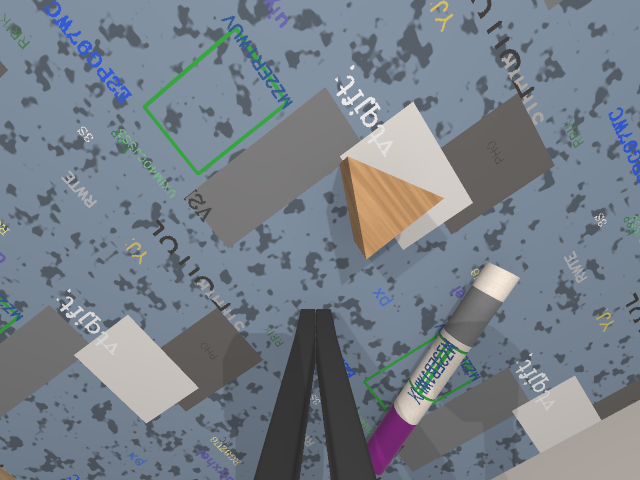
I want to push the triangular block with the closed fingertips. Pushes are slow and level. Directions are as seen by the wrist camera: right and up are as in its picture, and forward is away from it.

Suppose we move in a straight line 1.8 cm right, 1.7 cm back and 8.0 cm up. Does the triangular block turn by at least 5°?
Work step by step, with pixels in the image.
The push goes from (315, 322) to (352, 168).
In the image, it goes mostly up.
The center of mass is at (376, 203). Projected to the push's height, it's at (371, 201).
The push's line passes left of the center of mass.
Pushing up, left of the center of mass, turns it clockwise.
Answer: Yes.
